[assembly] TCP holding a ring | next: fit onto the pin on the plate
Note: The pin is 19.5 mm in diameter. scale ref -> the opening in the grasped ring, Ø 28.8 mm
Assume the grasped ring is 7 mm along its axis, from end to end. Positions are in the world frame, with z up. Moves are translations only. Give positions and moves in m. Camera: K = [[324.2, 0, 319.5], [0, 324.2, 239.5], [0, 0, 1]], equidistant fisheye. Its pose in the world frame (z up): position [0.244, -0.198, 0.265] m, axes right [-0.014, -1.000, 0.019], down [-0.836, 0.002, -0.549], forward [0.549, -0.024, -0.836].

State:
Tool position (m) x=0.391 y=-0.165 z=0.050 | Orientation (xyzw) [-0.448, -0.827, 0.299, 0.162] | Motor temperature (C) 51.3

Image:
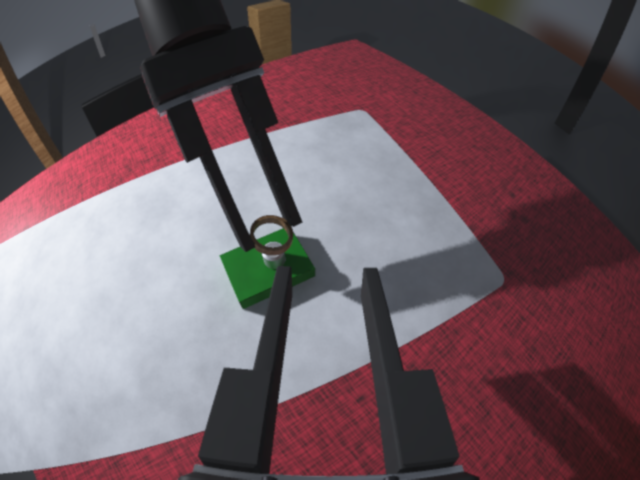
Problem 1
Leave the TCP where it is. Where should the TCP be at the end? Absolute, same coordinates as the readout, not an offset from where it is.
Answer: x=0.391 y=-0.165 z=0.050
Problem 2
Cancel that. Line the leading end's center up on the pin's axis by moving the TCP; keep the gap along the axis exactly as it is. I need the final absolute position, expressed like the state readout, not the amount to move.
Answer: x=0.390 y=-0.165 z=0.050
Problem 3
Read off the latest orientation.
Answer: [-0.448, -0.827, 0.299, 0.162]
